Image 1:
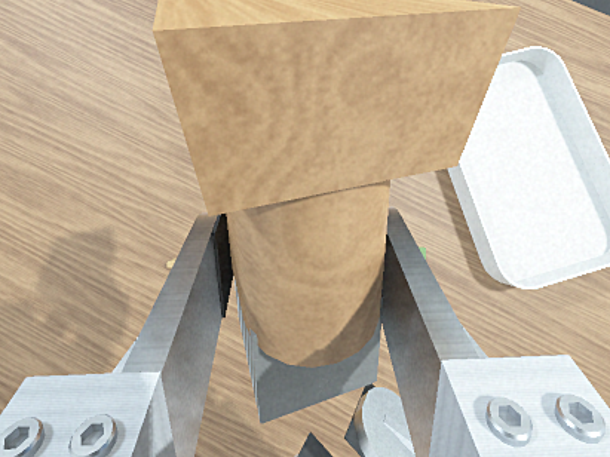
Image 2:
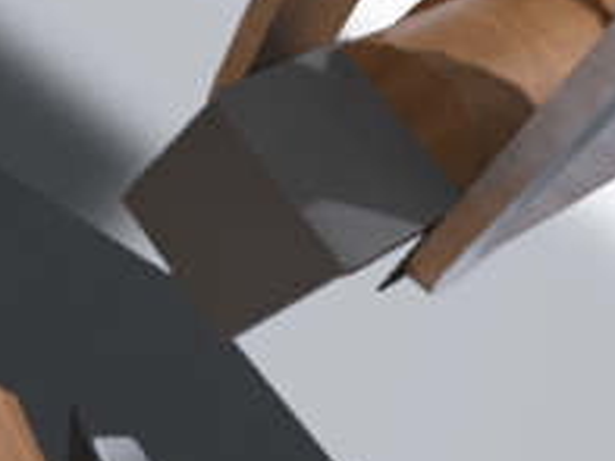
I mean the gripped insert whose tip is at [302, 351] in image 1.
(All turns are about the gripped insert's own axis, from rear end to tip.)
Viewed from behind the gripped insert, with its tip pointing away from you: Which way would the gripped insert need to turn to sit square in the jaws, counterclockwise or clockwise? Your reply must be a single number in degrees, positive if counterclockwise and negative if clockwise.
-17

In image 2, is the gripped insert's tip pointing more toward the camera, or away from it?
toward

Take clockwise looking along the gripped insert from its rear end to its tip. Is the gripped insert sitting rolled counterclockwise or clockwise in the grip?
counterclockwise

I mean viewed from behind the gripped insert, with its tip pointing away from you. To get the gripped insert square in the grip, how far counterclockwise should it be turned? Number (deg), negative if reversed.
-17

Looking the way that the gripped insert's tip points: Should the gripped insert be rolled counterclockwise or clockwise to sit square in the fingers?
clockwise
